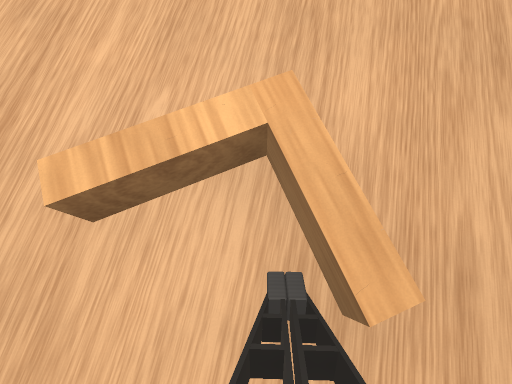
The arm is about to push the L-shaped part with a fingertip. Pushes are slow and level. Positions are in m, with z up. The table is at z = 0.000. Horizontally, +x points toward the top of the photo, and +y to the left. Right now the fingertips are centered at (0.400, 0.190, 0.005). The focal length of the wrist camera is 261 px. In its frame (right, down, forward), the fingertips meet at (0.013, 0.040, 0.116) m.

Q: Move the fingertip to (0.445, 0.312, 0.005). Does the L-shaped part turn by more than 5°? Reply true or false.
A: true

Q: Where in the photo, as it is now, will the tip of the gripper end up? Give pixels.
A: (41, 187)

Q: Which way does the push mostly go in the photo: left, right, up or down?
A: left

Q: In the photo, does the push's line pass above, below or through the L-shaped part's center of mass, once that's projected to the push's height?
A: Below it
